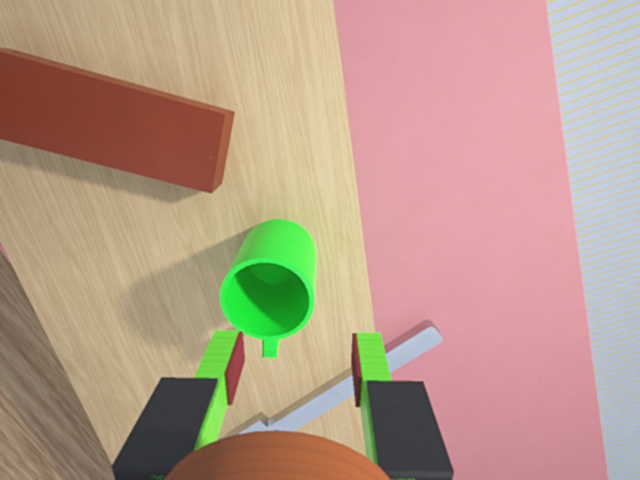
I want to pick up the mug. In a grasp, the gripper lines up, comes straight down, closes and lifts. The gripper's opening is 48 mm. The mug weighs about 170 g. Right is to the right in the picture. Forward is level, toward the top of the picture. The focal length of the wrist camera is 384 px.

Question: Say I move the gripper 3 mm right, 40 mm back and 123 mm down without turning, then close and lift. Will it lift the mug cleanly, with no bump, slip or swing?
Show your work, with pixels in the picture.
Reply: Open fingertips: (282, 289) and (343, 290)
Their height above the table: 58 mm
Way in: clear.
The fingers overlap it by 25 mm from their tips.
Width at the pads: 6 mm
Once gripped, the pads press on it about 10° from head-on.
Weight: about 170 g
Center of mass: (274, 278), 32 mm horizontally from the middle of where it's gripped
The pads can hold that.
Answer: Yes.
